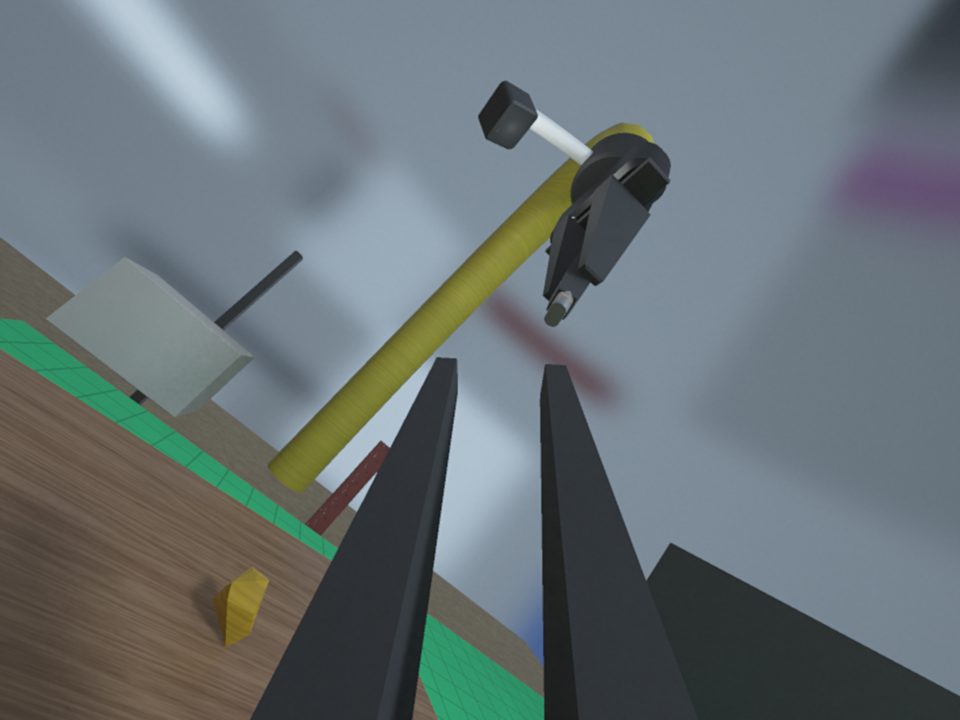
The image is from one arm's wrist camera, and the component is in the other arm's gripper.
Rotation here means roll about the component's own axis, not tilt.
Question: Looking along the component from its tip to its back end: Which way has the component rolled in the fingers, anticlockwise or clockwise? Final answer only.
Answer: Anticlockwise
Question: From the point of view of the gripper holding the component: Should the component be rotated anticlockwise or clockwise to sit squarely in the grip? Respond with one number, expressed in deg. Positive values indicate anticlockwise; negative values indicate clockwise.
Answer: +19
